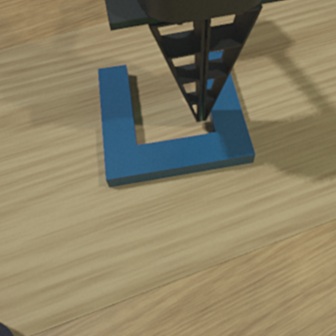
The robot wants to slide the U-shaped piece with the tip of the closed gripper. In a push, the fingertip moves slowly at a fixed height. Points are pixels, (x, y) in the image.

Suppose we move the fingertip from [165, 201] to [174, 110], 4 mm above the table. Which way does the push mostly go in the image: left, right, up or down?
up

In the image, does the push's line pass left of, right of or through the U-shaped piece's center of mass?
Through it

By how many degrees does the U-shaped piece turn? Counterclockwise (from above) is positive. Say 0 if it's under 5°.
0
